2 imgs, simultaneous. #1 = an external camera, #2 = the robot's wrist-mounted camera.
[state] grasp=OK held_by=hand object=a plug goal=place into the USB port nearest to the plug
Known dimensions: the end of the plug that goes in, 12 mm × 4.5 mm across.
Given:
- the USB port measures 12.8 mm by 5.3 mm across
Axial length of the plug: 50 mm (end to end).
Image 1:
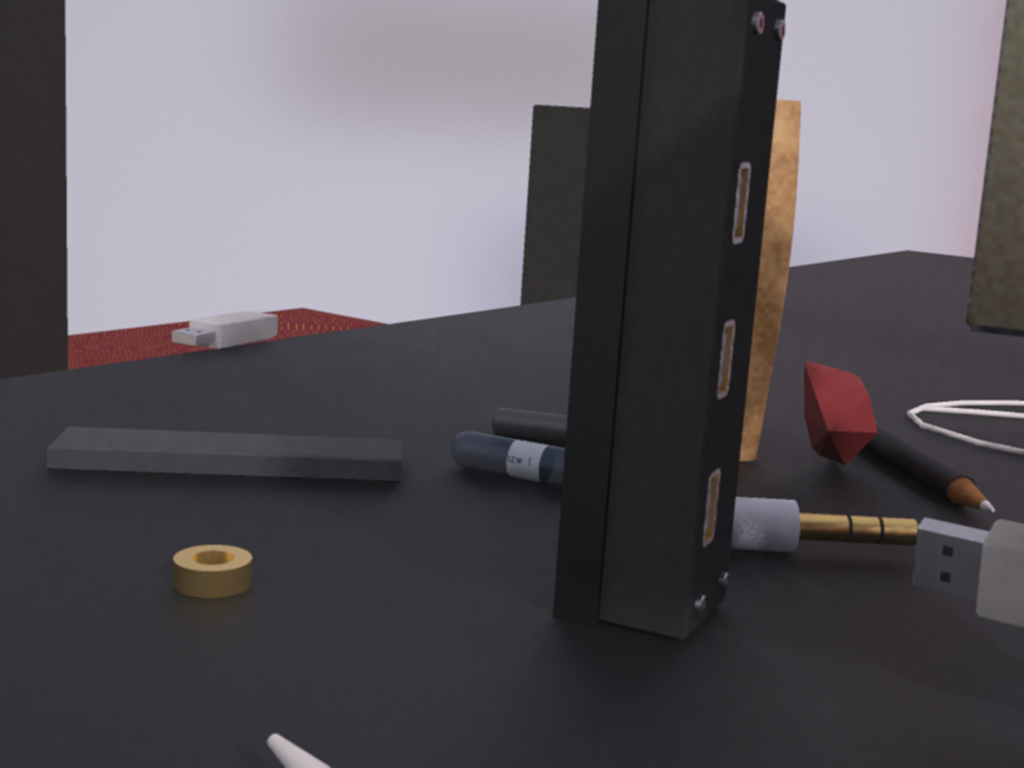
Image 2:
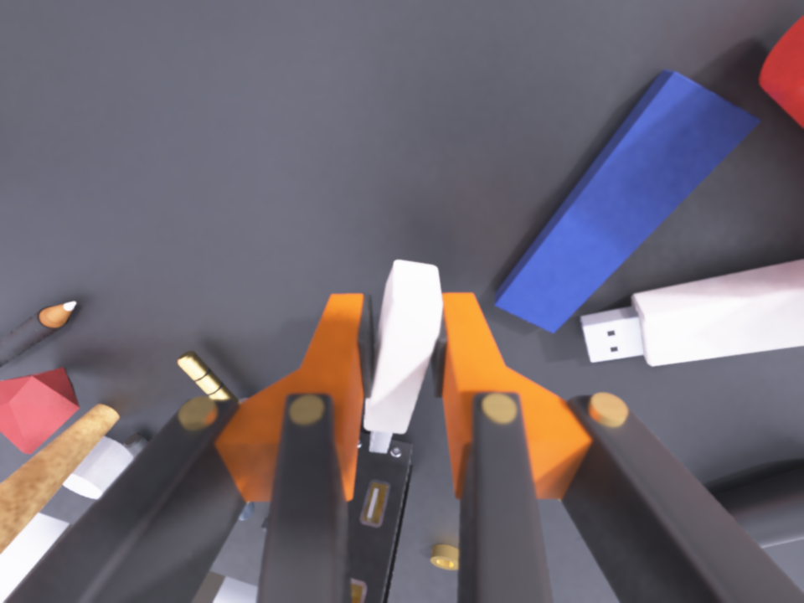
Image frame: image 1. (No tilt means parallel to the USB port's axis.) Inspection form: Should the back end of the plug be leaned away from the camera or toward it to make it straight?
The back end should be leaned 5.9° away from the camera.

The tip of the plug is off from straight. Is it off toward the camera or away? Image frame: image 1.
away

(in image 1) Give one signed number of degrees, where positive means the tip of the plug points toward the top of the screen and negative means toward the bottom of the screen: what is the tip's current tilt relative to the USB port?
2.1

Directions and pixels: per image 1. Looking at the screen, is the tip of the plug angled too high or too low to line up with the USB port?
Too high

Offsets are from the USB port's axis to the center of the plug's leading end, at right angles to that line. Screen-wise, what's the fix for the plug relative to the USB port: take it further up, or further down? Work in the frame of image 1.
Take it further up on the screen.

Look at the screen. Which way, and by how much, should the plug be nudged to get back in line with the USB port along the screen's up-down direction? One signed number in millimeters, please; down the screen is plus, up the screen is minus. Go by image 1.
-0.6 mm

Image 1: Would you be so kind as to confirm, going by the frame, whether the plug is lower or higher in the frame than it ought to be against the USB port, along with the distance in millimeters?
Lower, 0.6 mm
